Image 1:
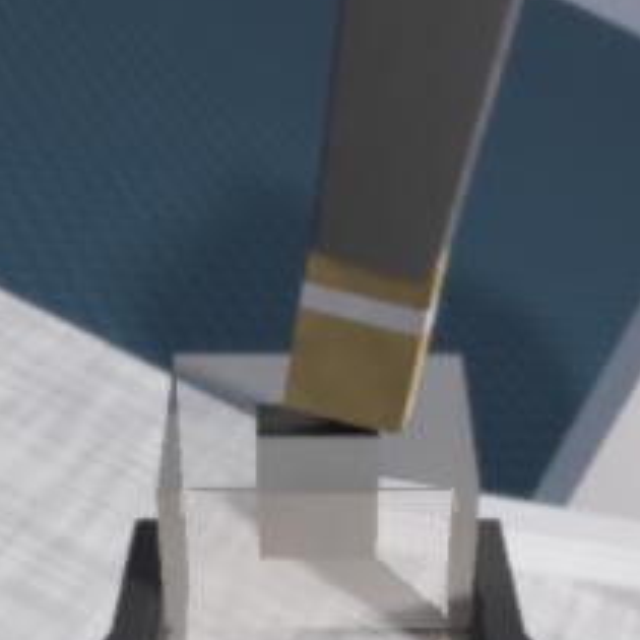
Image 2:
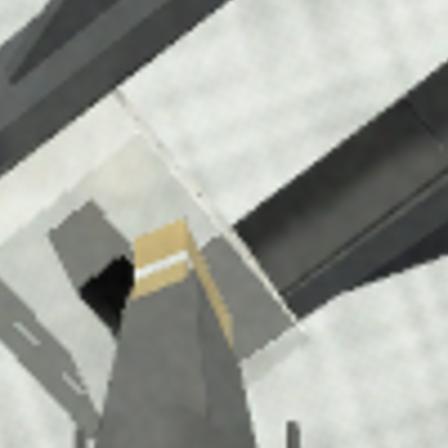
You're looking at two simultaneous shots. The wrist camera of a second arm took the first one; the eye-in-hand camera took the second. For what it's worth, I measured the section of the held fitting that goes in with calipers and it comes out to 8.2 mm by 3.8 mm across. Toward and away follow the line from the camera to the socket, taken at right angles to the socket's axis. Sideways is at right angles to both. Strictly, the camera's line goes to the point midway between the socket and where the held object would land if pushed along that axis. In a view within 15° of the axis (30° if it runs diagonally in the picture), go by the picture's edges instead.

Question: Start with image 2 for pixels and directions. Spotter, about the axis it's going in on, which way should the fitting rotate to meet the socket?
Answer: Counterclockwise
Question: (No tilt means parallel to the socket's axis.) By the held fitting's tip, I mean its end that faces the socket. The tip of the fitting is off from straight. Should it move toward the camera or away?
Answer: toward
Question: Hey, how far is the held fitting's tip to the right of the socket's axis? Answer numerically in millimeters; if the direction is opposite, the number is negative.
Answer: 4.4
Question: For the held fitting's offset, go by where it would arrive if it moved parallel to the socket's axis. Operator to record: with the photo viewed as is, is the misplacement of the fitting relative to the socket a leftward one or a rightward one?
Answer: Rightward
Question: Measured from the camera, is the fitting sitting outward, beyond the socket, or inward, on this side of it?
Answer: Inward
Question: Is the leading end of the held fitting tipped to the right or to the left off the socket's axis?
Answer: Right
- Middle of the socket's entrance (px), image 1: (317, 420)
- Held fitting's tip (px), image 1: (346, 410)
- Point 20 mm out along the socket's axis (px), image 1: (317, 161)
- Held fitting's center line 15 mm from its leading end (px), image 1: (390, 197)
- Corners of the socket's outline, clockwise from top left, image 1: (257, 403), (378, 403), (380, 438), (255, 438)
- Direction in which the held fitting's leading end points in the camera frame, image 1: [-0.18, 0.86, 0.48]
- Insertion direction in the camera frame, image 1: [0.00, 0.79, 0.61]
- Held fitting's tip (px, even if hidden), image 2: (182, 276)
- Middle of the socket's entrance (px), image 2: (134, 313)
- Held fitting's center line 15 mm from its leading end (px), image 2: (184, 356)
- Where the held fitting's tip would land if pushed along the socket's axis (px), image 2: (169, 254)
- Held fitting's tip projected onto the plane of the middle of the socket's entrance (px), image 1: (345, 459)
